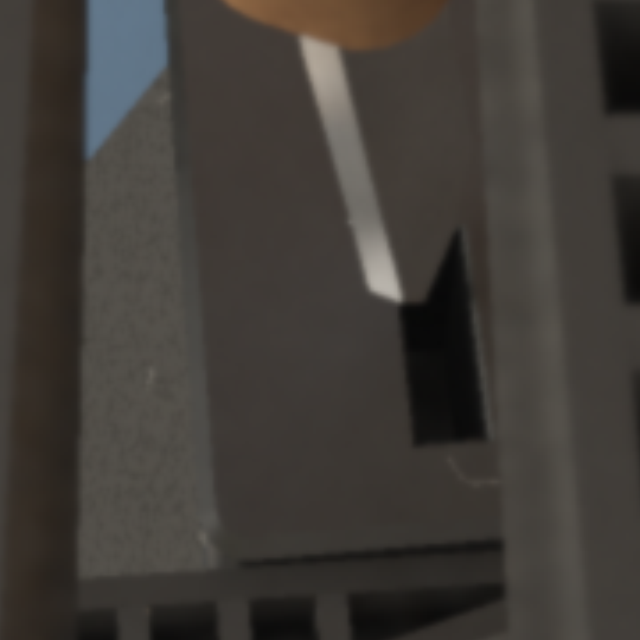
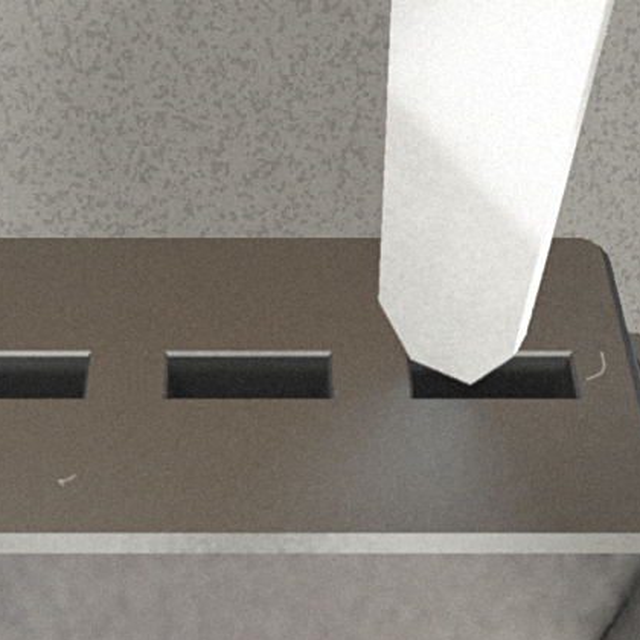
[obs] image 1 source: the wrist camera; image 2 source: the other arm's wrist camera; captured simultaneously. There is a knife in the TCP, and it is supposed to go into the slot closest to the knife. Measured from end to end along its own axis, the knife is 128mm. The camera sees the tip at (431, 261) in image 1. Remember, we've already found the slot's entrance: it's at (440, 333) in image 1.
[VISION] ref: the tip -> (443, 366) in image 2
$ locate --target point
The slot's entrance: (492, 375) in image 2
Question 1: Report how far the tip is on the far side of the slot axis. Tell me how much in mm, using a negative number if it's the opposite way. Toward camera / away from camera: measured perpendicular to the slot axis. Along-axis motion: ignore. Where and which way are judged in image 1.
4.6
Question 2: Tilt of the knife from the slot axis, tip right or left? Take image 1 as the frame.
right
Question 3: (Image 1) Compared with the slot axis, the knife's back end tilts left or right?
left
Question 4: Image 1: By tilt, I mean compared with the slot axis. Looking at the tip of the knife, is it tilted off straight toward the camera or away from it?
Toward
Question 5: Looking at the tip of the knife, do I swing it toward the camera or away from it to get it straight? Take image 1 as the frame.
Away
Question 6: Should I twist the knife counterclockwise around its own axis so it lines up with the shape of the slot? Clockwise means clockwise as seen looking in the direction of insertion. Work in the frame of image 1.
yes
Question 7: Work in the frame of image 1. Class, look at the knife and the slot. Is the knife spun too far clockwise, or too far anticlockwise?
clockwise
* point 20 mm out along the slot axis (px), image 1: (454, 236)
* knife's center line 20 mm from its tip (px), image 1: (404, 140)
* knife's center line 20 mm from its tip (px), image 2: (464, 226)
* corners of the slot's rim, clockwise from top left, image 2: (409, 354), (569, 354), (578, 396), (413, 396)
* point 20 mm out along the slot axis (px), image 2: (540, 214)
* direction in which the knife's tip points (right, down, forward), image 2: [0.07, 0.44, 0.89]
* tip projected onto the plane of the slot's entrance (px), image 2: (441, 375)
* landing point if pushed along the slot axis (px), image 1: (431, 267)
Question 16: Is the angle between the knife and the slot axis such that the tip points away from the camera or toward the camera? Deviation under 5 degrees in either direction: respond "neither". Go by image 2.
away
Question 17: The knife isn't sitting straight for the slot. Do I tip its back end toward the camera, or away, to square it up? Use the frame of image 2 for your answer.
Away
